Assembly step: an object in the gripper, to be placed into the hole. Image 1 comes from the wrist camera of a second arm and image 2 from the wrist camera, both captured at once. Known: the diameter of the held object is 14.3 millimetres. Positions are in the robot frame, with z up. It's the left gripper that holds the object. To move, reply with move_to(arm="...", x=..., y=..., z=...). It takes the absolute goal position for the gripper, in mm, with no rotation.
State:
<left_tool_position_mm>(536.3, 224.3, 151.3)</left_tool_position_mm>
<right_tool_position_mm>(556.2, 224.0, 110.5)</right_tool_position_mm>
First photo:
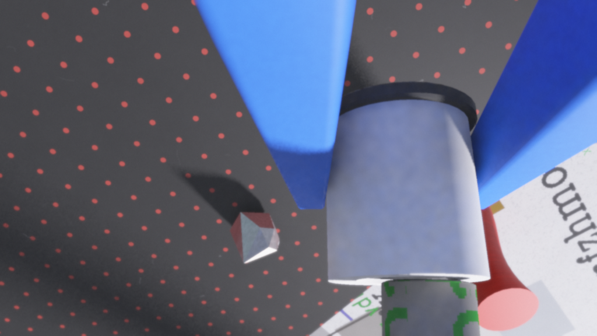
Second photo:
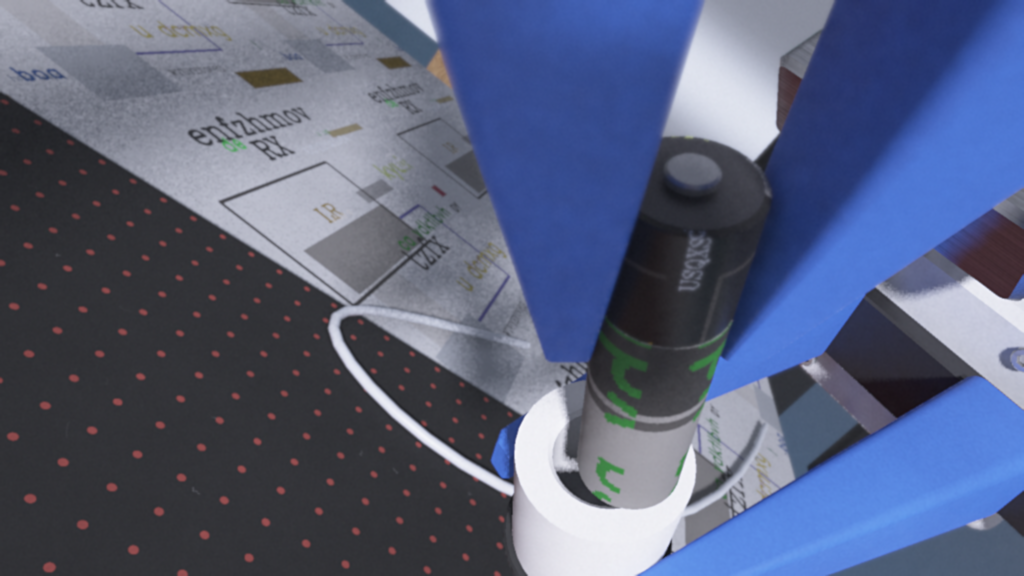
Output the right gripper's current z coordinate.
110.5 mm
